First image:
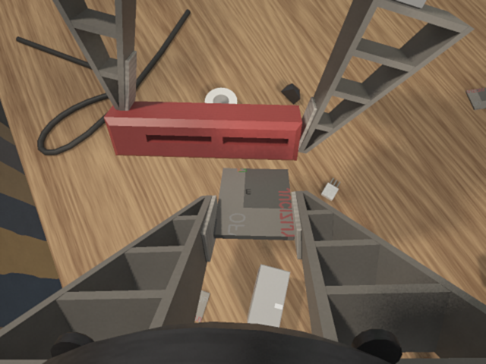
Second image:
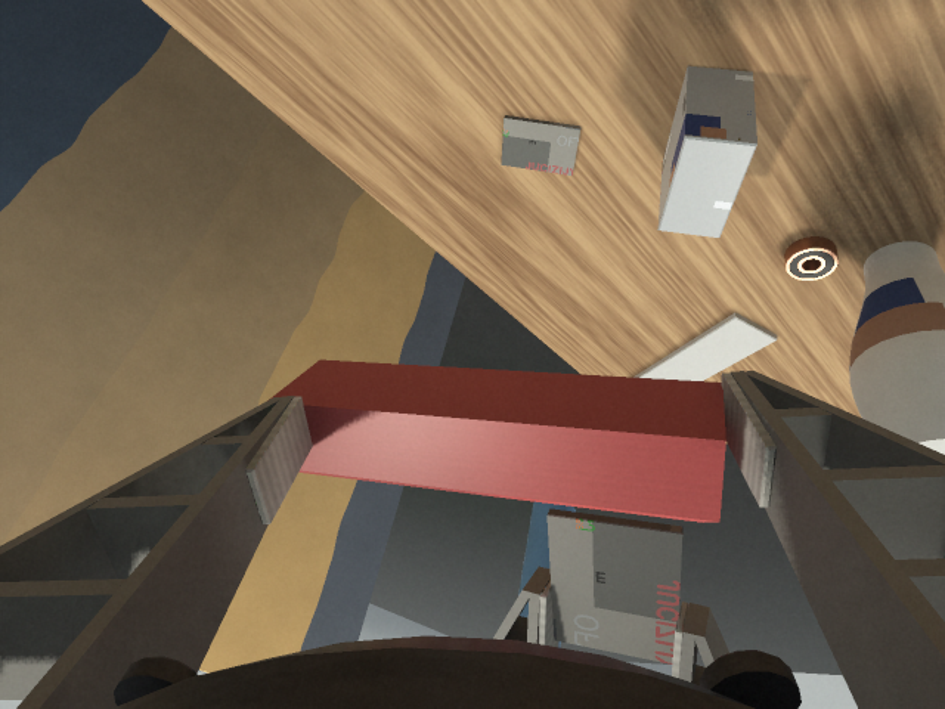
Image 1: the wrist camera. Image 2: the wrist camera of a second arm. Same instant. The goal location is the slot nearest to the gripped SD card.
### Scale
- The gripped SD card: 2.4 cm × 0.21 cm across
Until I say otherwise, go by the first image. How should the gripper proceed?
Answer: Move the gripped SD card 5.8 mm toward the viewer. Then guide it straight in.
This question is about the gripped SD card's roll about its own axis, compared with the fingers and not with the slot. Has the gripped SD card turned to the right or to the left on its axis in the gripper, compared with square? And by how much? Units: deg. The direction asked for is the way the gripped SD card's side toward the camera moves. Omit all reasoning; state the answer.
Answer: Right, 5°
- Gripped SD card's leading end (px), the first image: (255, 170)
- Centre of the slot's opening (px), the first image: (255, 141)
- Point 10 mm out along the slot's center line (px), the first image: (255, 156)
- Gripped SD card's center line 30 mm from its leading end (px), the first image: (254, 232)
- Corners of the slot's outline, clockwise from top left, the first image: (222, 136), (288, 138), (287, 146), (222, 144)
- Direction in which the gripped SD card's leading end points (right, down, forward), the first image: [0.03, -0.64, 0.77]
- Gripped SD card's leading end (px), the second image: (613, 520)
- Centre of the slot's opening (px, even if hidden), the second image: (606, 489)
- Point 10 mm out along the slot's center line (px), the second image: (607, 537)
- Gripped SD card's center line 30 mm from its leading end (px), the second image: (614, 641)
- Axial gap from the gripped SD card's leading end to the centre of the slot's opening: 10.7 mm
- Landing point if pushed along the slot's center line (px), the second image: (612, 470)
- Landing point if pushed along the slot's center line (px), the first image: (255, 153)
